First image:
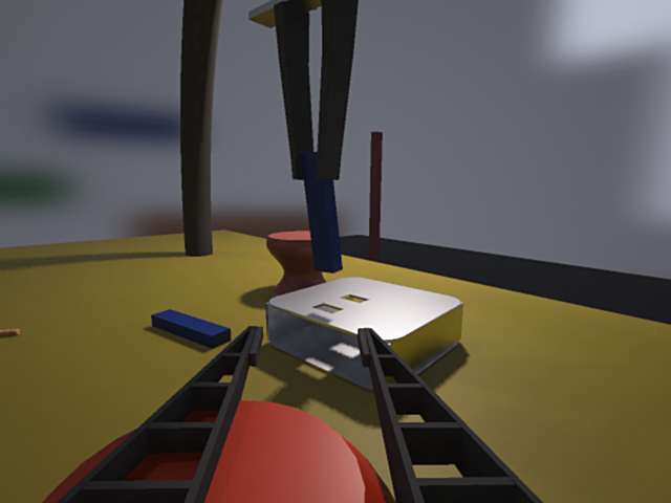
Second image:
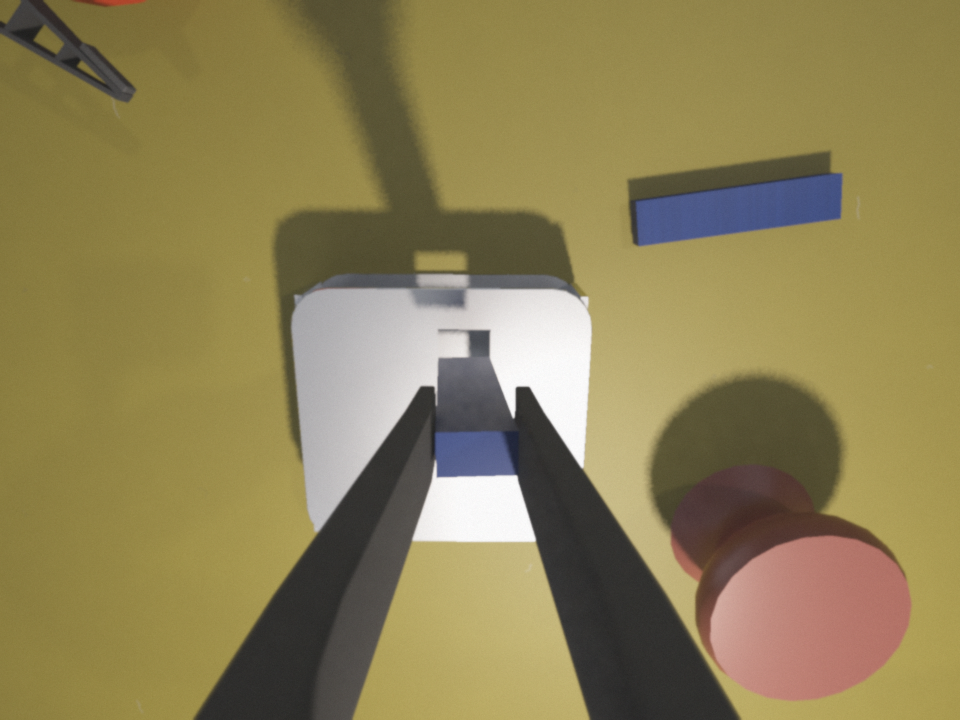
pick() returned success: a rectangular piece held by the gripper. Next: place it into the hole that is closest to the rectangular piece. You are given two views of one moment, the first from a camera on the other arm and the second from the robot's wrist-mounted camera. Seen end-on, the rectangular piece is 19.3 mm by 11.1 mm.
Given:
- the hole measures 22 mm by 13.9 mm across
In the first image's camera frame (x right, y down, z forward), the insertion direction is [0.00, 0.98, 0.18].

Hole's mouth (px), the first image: [327, 308]
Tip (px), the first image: [328, 270]
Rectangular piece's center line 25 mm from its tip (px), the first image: [325, 238]
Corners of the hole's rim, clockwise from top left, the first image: [311, 307], [323, 303], [344, 309], [332, 313]
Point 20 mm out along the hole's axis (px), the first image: [327, 283]
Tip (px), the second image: [464, 371]
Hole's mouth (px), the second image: [464, 345]
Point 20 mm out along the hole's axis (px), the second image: [462, 359]
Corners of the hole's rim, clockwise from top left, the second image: [437, 329], [490, 329], [490, 361], [438, 361]
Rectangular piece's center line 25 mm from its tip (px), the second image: [466, 388]
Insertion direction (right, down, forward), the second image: [0.00, -0.30, 0.96]
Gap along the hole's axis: 29.6 mm
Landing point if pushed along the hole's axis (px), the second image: [465, 349]
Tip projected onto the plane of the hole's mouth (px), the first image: [328, 307]
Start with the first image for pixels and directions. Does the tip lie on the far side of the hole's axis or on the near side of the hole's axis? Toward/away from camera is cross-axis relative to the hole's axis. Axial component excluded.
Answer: Far side
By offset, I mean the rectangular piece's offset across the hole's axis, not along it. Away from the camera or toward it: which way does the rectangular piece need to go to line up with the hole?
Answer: toward
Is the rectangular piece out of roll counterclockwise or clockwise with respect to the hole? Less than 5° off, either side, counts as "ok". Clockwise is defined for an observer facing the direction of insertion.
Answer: ok
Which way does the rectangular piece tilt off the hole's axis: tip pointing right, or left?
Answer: Right
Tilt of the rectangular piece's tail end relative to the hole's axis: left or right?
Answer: Left
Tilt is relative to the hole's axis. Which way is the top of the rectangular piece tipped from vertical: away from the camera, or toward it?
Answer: toward
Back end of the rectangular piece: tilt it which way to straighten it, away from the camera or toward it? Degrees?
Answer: Away from the camera, 2°
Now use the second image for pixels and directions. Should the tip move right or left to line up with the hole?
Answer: Left
